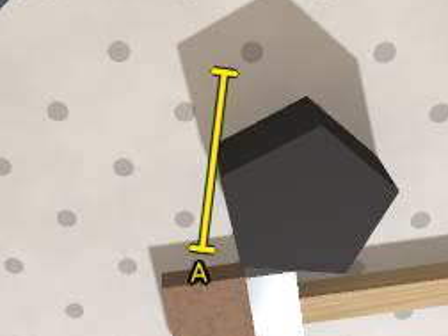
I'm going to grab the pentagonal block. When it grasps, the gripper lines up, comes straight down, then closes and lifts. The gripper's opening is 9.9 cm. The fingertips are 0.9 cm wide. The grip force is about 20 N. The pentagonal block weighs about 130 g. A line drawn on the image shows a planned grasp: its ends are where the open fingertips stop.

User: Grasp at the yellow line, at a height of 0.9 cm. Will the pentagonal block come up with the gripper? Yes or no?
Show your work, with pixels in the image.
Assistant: Open fingertips: (202, 249) and (224, 72)
Way in: clear.
The fingers overlap it by 2.3 cm from their tips.
They only catch its edge, so the first finger pushes it aside.
Answer: No
